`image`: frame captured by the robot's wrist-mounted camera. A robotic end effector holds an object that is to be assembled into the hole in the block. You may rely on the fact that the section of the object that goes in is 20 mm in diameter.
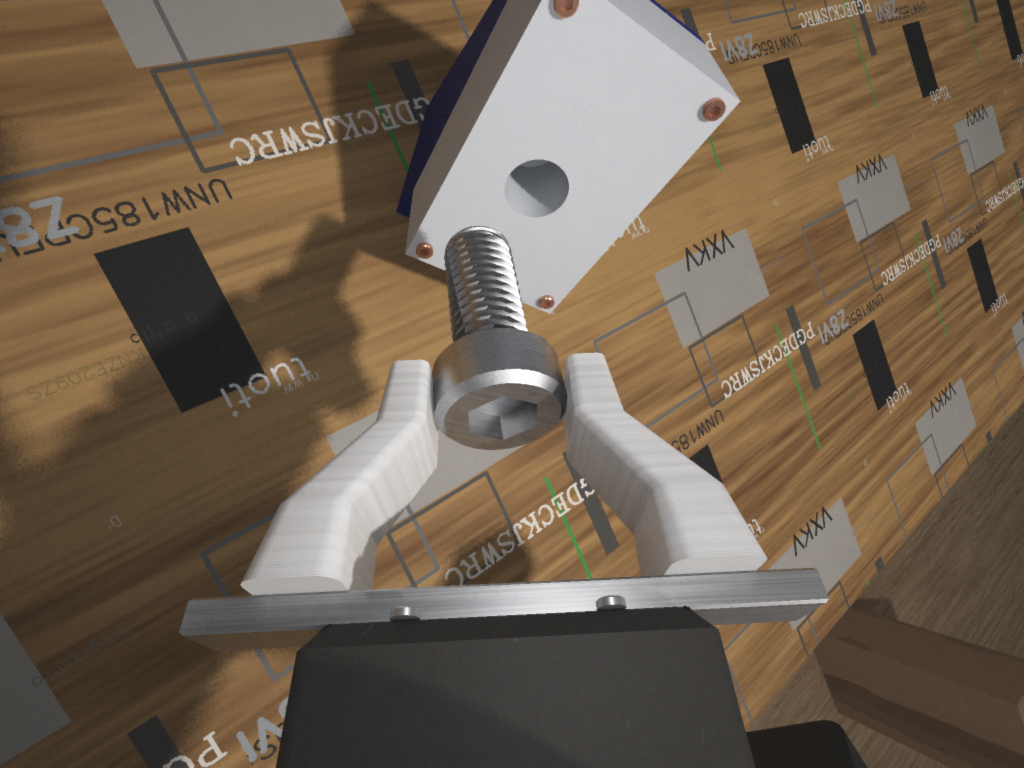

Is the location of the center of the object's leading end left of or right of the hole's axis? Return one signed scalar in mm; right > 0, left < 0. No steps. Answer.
-19.6
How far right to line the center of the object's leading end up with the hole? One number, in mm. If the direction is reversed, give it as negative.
+19.6
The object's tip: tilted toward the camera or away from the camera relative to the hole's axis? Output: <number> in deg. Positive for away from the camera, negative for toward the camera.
0
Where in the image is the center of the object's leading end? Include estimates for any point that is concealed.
(477, 252)
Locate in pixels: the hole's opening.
(536, 189)
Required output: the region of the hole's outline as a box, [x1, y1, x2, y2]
[504, 159, 569, 217]
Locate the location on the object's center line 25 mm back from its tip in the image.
(486, 311)
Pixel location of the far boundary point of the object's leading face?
(480, 275)
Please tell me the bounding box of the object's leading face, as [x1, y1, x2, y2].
[446, 226, 507, 275]
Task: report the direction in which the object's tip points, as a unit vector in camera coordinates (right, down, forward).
[-0.14, -0.79, 0.60]
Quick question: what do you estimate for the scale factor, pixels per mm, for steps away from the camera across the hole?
2.7
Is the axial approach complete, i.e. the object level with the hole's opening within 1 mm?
No
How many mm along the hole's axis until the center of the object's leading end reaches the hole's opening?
31.9 mm
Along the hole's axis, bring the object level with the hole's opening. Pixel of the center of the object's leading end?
(477, 190)
